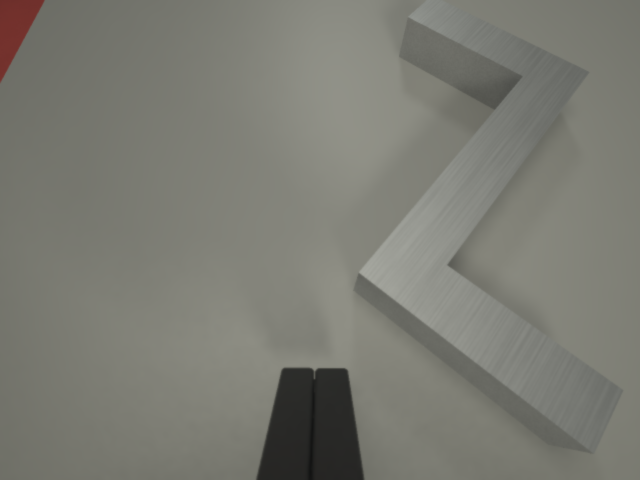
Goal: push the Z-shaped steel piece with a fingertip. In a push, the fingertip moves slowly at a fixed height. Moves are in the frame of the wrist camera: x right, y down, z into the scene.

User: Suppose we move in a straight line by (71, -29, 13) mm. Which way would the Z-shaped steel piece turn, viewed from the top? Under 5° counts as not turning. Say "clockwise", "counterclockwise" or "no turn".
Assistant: counterclockwise

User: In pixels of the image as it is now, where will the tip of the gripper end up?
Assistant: (491, 297)

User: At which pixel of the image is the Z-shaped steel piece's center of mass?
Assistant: (478, 174)

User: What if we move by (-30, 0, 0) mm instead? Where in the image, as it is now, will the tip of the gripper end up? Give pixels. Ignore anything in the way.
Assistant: (233, 382)

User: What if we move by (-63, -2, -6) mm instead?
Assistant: (133, 384)

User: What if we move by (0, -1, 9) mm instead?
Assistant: (315, 370)

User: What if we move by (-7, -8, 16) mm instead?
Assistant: (299, 348)

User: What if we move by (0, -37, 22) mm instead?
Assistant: (315, 274)
